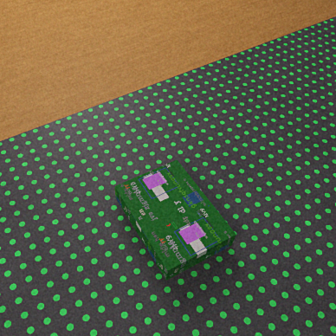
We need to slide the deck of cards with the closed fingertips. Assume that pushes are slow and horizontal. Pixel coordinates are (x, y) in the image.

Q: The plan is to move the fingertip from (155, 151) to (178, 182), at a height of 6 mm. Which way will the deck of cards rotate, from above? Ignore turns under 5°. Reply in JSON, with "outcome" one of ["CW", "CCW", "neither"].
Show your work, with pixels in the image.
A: In the image, it goes mostly down.
The center of mass is at (172, 215).
The push's line passes right of the center of mass.
Pushing down, right of the center of mass, turns it clockwise.
Answer: {"outcome": "CW"}
